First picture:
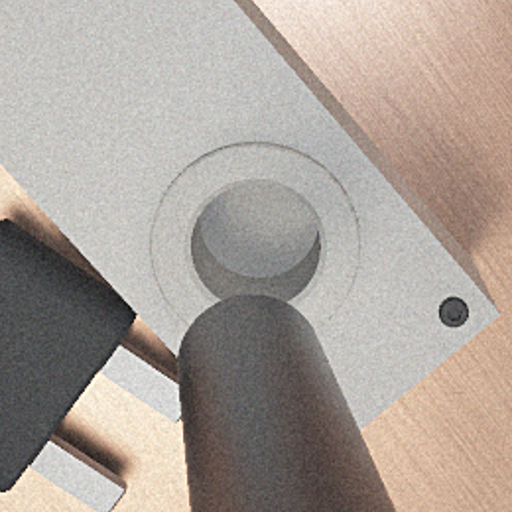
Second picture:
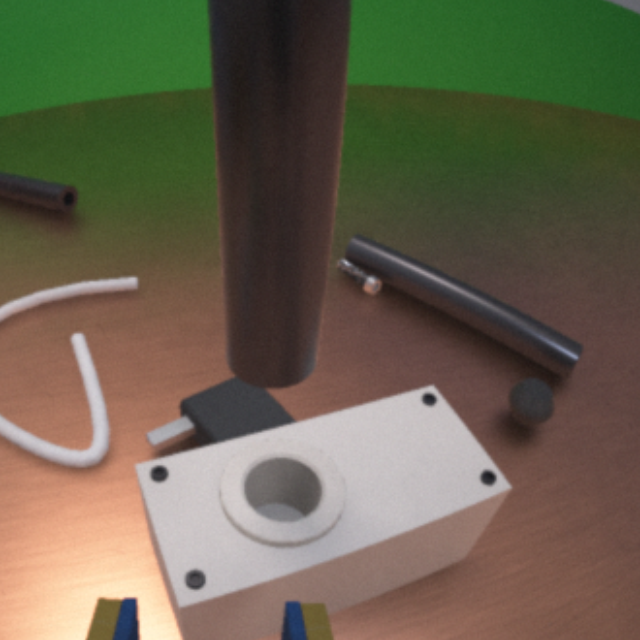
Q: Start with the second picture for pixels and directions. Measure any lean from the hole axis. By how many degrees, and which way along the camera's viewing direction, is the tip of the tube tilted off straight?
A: 6° away from the camera
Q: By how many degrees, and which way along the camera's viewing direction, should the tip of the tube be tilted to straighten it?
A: 6° toward the camera
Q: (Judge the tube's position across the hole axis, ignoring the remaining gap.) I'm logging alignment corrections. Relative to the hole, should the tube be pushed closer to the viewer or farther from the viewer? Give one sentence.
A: It should be pushed closer to the viewer.
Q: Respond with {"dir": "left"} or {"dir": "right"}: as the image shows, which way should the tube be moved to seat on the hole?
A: {"dir": "right"}
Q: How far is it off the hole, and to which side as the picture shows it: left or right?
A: 6 mm to the left
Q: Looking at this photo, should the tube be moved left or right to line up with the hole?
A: It should be moved right.
